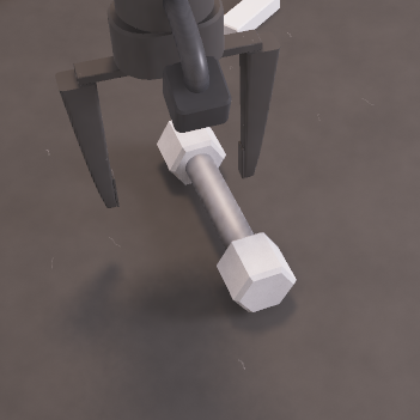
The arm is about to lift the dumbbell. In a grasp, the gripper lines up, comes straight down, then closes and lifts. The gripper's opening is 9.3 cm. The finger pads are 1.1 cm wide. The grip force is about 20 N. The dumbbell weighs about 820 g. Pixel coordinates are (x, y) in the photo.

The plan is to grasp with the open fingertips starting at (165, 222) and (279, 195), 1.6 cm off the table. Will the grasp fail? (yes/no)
no
